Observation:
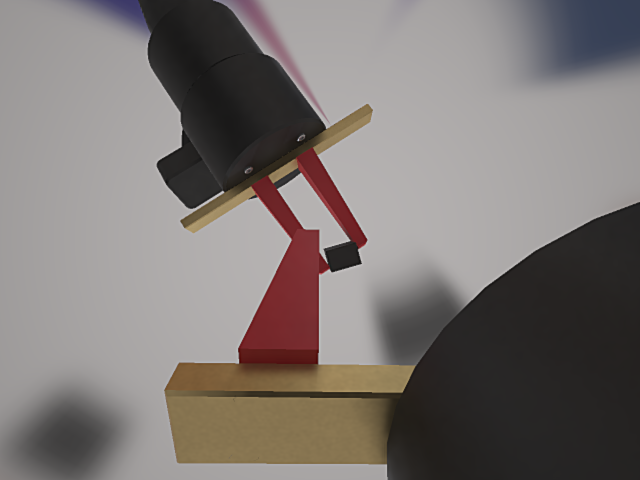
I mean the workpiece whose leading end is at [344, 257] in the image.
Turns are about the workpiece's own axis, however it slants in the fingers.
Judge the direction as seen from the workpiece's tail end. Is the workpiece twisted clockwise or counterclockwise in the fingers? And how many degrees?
Counterclockwise, 18 deg
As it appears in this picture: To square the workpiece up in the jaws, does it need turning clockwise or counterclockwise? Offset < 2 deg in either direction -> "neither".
Counterclockwise
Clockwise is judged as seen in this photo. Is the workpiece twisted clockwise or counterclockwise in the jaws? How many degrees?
Clockwise, 18 deg
